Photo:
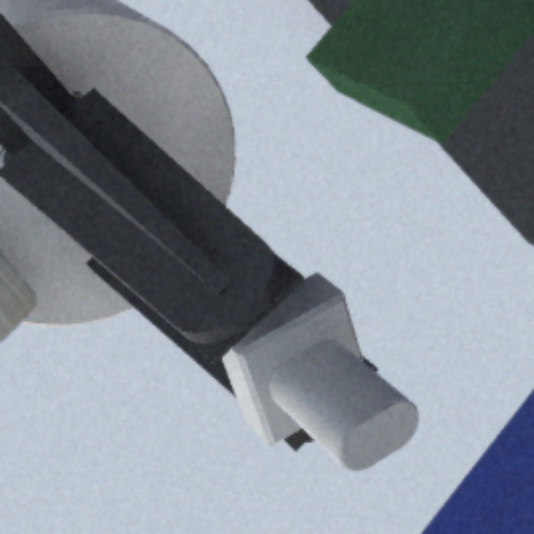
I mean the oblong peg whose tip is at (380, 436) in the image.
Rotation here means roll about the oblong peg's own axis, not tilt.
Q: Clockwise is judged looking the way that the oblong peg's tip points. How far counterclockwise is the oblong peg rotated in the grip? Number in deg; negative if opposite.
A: +18
